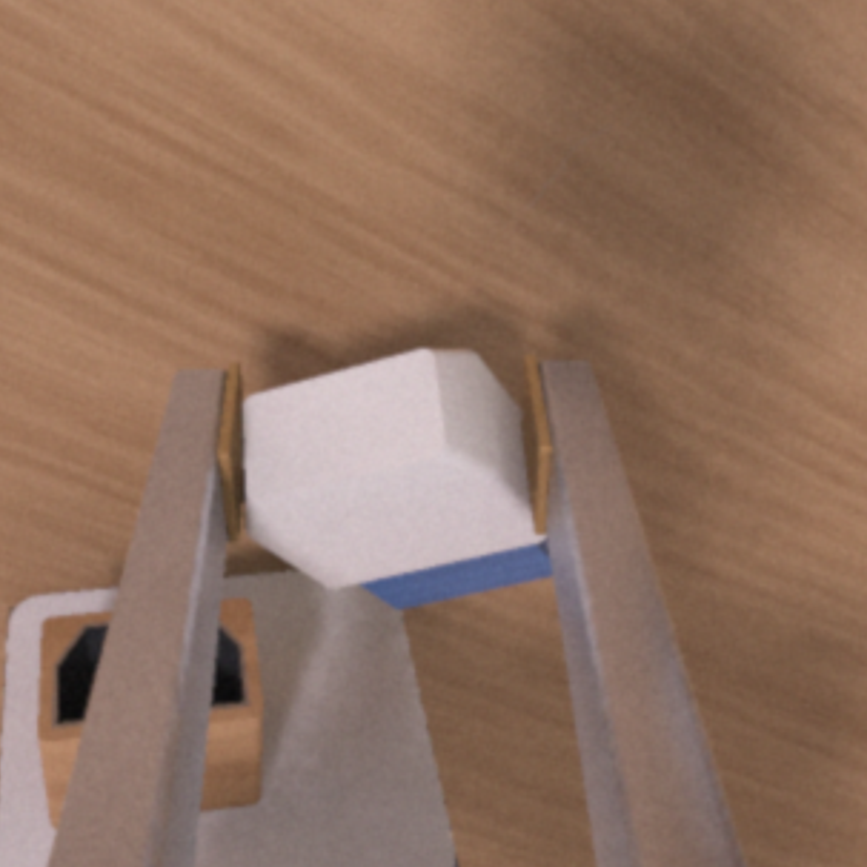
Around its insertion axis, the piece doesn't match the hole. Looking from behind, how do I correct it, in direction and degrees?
Counter-clockwise by 8°
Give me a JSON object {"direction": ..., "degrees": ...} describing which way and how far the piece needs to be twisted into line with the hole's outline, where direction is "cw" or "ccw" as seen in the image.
{"direction": "ccw", "degrees": 8}
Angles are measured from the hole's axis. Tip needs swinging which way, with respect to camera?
Toward the camera.
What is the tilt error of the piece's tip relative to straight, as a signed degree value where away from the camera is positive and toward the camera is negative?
+24°
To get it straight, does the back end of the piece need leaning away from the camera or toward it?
Away from the camera
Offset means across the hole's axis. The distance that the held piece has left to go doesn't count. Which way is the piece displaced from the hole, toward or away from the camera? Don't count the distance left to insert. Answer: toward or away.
away
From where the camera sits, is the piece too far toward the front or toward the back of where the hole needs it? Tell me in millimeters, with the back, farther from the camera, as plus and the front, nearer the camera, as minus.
+10.5 mm
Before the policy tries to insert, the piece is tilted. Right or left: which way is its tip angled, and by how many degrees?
Right, 25 degrees
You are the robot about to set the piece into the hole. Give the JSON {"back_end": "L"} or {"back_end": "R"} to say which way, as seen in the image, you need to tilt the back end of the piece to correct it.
{"back_end": "R"}
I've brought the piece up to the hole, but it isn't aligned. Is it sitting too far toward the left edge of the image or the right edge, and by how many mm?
The right edge, 40.8 mm
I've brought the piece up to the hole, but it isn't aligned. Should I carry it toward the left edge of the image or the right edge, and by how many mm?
The left edge, 40.8 mm
